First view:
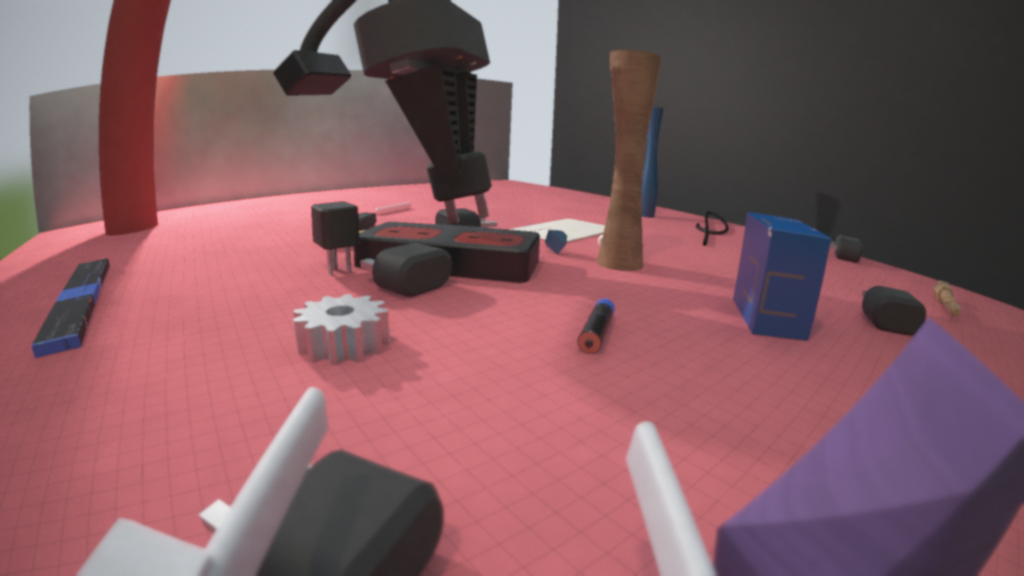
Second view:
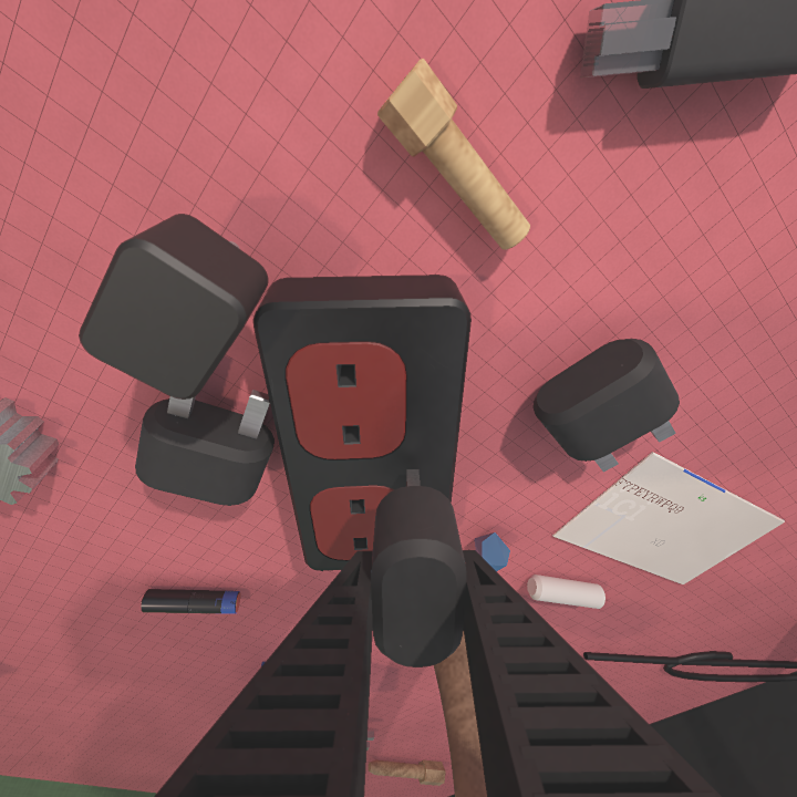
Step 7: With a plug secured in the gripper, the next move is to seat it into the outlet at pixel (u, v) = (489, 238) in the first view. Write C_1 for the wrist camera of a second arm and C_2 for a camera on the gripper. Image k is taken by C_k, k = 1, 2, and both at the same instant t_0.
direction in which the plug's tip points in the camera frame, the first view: [0.21, 0.92, 0.32]
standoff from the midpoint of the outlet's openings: 7.2 mm
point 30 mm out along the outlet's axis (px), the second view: (357, 603)
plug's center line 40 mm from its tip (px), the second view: (417, 600)
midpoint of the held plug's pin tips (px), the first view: (469, 220)
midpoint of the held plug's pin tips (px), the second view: (412, 504)
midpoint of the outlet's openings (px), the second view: (359, 526)
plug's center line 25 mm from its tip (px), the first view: (461, 184)
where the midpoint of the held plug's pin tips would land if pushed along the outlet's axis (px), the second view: (410, 489)
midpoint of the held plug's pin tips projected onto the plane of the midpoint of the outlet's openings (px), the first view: (469, 230)
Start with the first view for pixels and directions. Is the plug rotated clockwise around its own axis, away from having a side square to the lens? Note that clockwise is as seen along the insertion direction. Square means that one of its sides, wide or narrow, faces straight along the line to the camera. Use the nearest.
yes
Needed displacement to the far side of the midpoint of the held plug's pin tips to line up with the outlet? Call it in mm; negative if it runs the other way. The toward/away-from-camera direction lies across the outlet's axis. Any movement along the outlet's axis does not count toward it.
-23.4
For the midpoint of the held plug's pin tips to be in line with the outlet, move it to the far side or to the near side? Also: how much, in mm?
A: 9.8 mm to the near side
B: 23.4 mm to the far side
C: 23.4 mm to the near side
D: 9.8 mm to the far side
C
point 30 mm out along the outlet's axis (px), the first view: (491, 191)
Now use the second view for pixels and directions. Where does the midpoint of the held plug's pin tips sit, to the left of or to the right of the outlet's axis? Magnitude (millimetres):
right, 19.5 mm
